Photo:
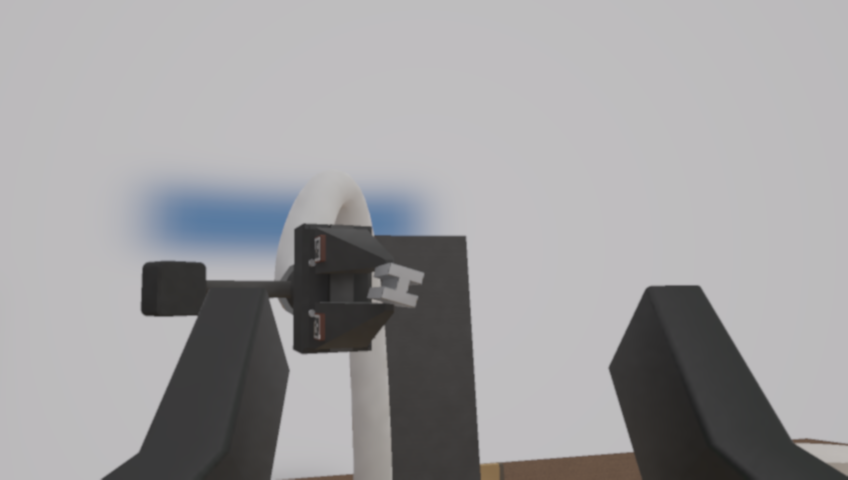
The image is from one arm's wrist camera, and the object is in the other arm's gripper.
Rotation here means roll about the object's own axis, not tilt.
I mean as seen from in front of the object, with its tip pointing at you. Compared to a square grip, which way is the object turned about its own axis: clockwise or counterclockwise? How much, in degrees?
clockwise, 16.2 deg
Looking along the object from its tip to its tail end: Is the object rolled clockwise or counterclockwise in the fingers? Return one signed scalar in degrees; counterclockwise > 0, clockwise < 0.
-16.2
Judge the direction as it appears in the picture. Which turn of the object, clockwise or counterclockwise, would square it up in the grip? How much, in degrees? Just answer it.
counterclockwise, 16.2 deg
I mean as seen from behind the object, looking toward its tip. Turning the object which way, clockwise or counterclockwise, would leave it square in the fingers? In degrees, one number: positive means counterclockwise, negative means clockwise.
-16.2
